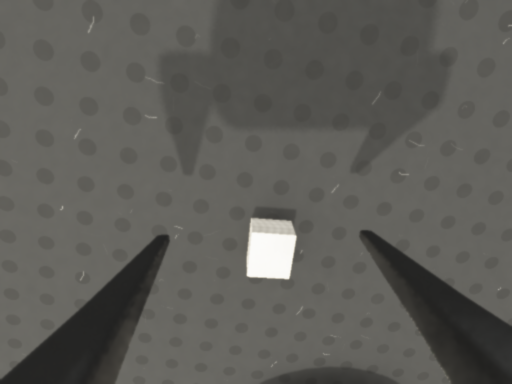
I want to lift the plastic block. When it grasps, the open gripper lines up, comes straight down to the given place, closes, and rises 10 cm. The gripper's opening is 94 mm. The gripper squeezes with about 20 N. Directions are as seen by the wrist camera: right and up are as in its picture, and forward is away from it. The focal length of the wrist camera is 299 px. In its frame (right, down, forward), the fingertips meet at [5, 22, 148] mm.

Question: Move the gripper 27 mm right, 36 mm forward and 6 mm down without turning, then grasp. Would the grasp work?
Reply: No
